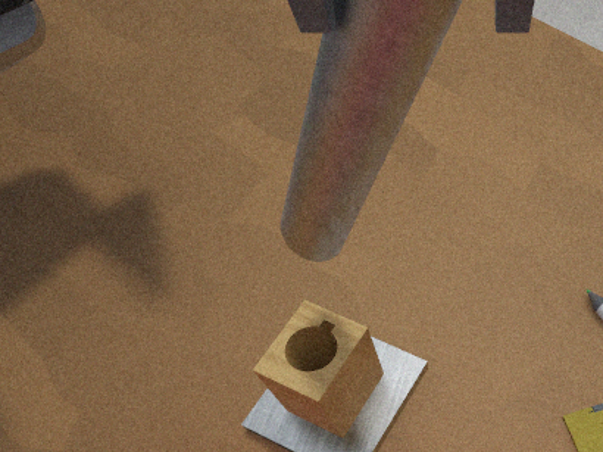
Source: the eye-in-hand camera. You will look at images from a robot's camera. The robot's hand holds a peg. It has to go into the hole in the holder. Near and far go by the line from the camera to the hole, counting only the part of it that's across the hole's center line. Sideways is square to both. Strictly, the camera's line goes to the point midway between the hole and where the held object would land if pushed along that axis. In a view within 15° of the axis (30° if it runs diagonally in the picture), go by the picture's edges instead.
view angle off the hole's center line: 36°
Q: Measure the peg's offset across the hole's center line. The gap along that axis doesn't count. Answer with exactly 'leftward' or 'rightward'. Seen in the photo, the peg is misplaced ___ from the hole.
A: rightward
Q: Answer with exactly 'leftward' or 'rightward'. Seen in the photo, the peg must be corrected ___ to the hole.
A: leftward
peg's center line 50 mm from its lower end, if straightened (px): (243, 60)
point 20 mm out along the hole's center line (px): (292, 316)
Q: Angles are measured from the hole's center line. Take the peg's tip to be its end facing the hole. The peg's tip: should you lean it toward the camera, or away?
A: toward
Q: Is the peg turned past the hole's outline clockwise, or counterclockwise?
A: counterclockwise
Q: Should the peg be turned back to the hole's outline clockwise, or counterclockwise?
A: clockwise
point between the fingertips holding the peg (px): (417, 5)
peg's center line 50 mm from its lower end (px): (350, 123)
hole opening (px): (311, 348)
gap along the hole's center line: 37.9 mm
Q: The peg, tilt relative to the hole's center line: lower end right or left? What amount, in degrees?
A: left, 18°
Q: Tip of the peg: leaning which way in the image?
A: Left
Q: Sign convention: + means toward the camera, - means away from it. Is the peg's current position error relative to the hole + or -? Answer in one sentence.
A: The error is -.
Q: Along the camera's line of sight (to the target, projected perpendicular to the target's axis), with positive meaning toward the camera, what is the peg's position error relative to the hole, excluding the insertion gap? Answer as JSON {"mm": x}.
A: {"mm": -12.3}
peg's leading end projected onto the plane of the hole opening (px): (342, 305)
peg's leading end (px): (312, 232)
